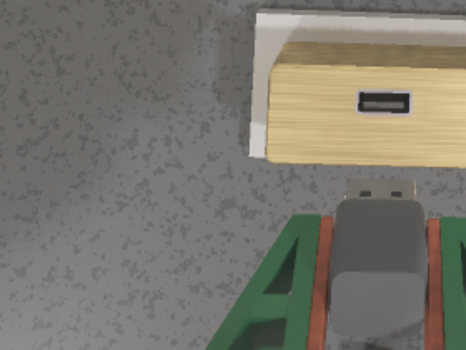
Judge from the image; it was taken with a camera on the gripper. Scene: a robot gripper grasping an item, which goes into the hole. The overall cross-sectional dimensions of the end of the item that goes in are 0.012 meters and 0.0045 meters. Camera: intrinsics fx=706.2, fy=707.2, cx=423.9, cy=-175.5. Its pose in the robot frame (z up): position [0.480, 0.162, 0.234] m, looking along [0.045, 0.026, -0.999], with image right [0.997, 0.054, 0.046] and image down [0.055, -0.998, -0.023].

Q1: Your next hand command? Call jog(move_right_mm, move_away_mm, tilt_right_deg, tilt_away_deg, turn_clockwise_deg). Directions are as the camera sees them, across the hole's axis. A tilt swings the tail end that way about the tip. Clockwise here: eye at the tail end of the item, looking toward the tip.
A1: jog(0.1, 0.0, 0, 0, 0)
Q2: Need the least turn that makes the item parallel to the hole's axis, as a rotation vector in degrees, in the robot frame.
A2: [0, 0, 0]
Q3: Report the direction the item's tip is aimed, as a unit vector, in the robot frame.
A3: [0.00, 0.00, -1.00]
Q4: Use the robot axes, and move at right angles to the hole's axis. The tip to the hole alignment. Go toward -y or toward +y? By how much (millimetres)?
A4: 0.0 mm
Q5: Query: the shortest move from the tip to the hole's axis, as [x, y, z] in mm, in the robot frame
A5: [0.1, 0.0, 0.0]
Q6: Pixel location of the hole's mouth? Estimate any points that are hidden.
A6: [383, 102]
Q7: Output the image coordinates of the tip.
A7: [380, 190]
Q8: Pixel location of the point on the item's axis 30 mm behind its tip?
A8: [377, 300]
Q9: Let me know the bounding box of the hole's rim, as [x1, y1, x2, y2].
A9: [357, 91, 409, 113]
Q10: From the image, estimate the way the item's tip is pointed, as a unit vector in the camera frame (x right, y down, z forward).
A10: [-0.05, 0.02, 1.00]
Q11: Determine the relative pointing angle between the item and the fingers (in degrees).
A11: 32 degrees
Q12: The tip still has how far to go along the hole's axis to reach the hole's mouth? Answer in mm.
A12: 42.7 mm
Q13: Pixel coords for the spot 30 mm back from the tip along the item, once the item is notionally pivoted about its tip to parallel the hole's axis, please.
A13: [377, 299]
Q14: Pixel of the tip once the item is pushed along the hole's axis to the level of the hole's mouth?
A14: [383, 102]
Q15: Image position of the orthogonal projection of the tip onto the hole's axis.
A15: [381, 190]
